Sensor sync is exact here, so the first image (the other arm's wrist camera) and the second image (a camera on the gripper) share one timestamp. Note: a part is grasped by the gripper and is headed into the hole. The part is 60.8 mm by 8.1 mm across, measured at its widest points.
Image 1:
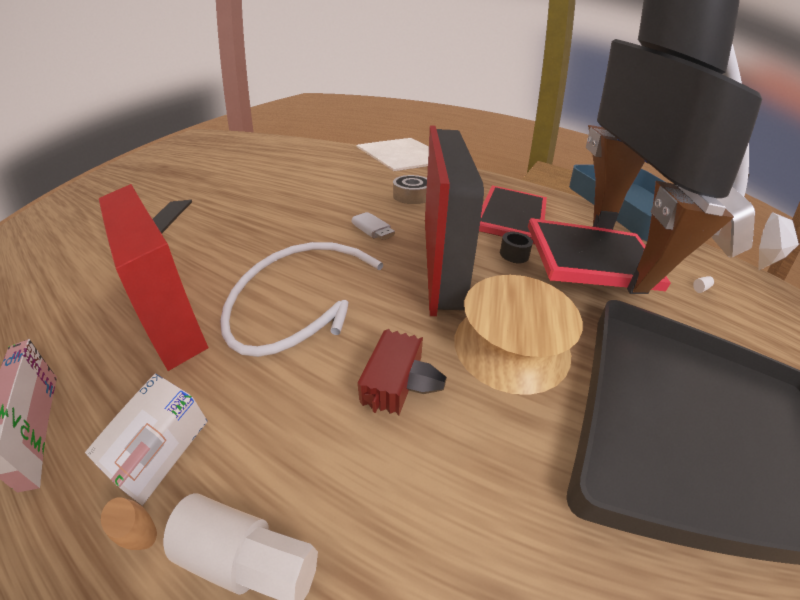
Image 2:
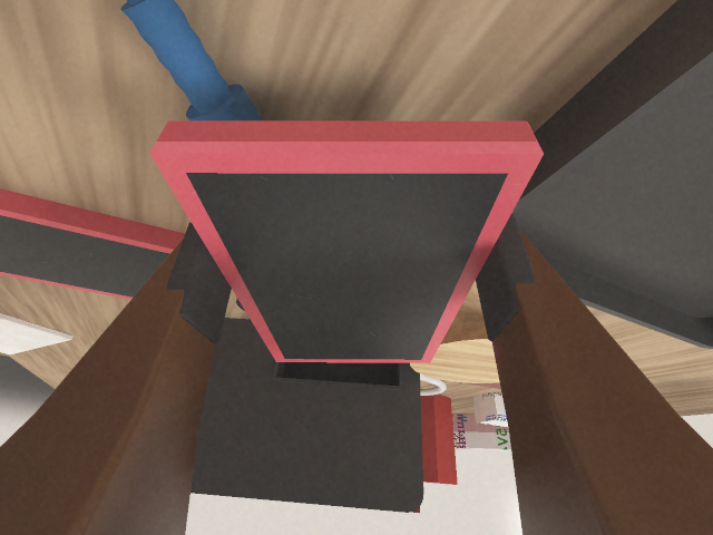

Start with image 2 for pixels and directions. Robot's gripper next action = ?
Swing the part's back end 2 deg toward the bottom of the picture, pivoting on its tip. Roll it 4 deg clockwise, as seen from its back end. Shift the part 9 mm left and 8 mm toward the top of the picture. Then slide it straight in.
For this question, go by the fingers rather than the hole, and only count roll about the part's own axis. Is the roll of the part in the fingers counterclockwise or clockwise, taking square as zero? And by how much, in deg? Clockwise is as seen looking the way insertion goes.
0 deg
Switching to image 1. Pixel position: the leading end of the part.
[538, 246]
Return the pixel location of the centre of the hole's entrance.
[464, 243]
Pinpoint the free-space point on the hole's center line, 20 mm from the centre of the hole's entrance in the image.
[493, 245]
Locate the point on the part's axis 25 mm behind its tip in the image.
[571, 250]
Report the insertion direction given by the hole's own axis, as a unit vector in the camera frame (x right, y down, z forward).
[-1.00, -0.03, 0.01]
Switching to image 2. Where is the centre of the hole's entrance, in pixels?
[338, 368]
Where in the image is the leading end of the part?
[353, 353]
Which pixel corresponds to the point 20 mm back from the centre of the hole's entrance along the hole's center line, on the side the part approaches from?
[336, 357]
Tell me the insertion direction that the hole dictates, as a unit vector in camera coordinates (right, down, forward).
[0.01, 0.54, 0.84]
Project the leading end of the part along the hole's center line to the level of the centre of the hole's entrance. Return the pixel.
[354, 383]
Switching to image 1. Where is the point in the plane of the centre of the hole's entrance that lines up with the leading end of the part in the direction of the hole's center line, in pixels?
[467, 242]
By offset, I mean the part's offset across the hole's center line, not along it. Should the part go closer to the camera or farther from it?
Farther
